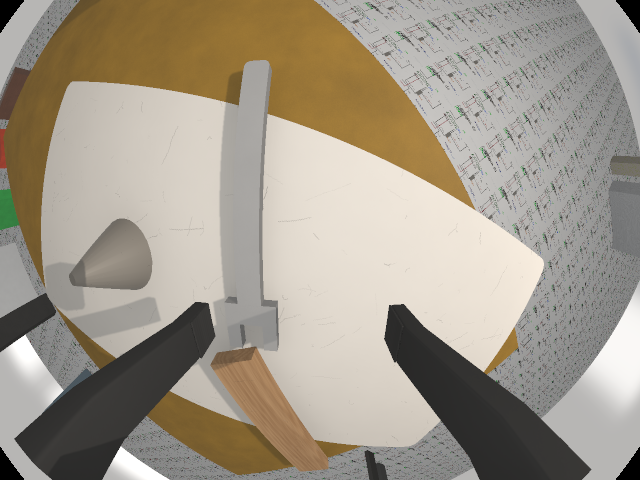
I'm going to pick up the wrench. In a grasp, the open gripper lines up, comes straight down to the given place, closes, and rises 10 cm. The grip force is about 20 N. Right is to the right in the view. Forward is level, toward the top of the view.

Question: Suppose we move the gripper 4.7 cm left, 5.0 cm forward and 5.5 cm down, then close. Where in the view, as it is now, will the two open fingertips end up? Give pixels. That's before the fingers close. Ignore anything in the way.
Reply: (180, 220) and (303, 218)

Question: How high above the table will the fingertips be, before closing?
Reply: 0.7 cm

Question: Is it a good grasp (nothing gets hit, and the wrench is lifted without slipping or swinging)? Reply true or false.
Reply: true

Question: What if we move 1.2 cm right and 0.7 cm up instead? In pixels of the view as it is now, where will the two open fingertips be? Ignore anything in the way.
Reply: (228, 328) and (411, 327)

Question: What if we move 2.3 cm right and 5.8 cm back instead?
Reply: (263, 392) and (406, 387)
